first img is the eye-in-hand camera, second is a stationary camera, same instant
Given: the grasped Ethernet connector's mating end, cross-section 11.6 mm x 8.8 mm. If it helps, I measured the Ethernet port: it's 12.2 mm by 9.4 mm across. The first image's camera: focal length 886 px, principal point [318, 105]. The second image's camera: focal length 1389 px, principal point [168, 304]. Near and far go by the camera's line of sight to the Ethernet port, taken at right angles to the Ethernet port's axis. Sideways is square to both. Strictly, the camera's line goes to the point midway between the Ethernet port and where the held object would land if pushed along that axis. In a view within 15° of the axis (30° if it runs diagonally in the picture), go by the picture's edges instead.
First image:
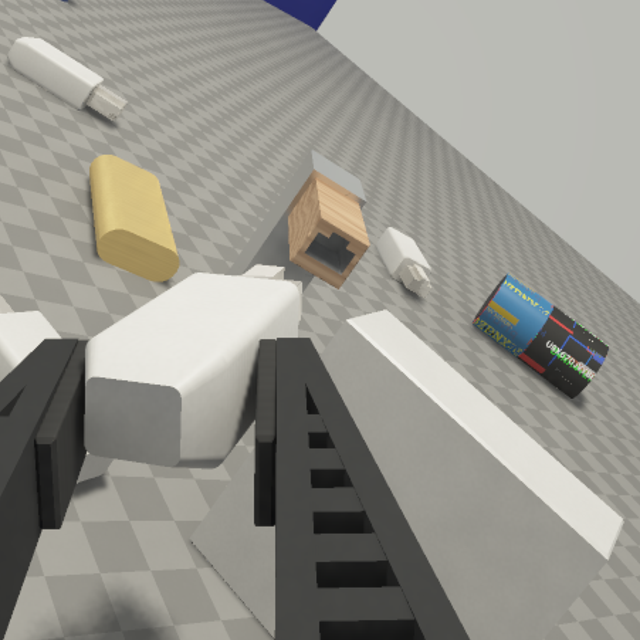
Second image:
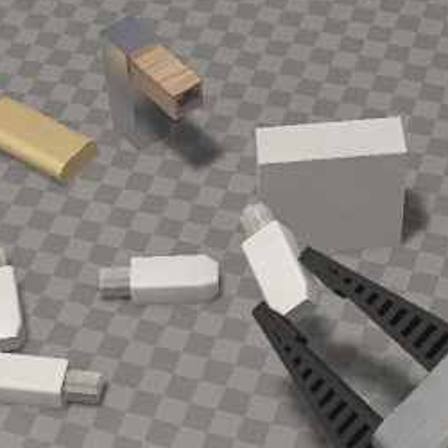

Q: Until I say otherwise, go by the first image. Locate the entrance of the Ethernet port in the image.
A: [330, 253]
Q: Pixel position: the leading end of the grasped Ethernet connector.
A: [269, 296]
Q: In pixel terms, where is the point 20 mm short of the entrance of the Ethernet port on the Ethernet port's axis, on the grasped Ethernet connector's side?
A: [334, 284]
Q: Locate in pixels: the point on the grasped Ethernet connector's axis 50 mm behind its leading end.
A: [149, 405]
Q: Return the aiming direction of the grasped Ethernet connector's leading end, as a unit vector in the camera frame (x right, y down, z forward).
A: [0.23, -0.05, 0.97]
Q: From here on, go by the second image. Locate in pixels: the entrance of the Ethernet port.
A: [188, 100]
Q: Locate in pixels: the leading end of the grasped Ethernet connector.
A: [253, 212]
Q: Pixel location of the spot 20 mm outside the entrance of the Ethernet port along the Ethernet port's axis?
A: [215, 123]
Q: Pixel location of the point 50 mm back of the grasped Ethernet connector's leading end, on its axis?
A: [296, 302]
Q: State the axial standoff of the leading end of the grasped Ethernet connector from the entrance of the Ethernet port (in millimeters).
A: 84 mm
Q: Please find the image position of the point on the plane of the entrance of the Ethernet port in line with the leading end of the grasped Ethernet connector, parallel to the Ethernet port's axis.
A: [136, 106]
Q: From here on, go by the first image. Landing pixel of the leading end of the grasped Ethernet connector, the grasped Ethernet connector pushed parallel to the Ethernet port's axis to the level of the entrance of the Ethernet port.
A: [271, 159]
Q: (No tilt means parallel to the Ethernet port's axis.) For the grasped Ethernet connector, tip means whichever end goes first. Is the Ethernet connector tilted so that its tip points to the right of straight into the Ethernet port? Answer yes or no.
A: yes
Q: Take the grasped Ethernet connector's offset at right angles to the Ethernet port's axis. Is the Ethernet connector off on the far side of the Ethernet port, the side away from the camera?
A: No
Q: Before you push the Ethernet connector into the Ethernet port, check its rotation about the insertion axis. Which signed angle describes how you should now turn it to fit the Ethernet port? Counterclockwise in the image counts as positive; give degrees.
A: -32.4°
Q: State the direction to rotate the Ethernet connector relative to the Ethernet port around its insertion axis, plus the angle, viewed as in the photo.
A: clockwise, 32.4°
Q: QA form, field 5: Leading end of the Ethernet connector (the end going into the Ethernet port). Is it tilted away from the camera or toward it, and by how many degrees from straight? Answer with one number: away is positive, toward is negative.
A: 11.4°
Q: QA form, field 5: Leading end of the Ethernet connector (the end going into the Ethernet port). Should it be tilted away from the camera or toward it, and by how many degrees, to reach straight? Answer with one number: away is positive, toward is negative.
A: -11.4°
